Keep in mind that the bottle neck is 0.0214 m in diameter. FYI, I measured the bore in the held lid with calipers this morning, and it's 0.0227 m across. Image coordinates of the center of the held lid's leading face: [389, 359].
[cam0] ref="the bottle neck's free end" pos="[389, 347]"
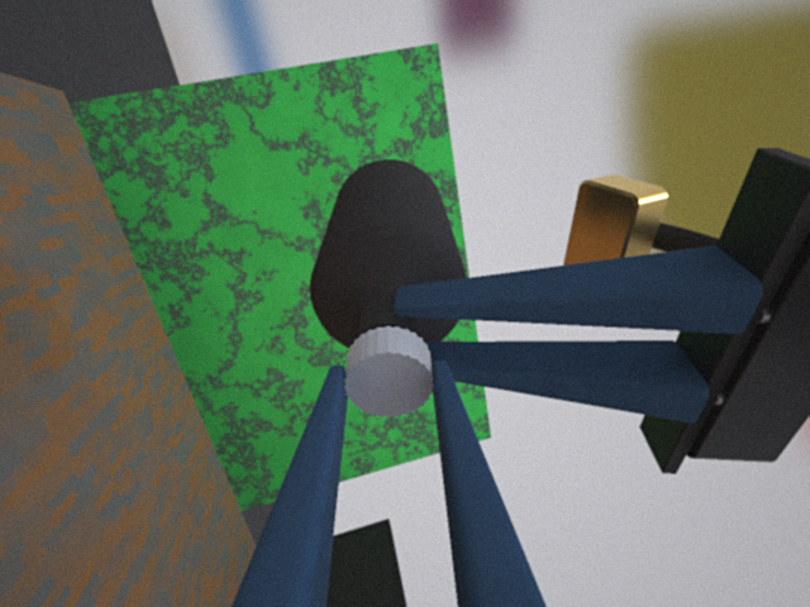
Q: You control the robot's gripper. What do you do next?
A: It's lined up and straight, so slide it straight on.
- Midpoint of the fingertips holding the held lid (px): [389, 376]
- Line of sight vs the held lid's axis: 41°
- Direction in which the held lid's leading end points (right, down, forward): [-0.03, -0.55, 0.84]

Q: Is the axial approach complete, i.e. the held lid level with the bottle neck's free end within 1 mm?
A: No
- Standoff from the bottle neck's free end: 6.1 mm
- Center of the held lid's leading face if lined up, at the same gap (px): [389, 359]
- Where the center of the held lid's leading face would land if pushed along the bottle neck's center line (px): [389, 347]
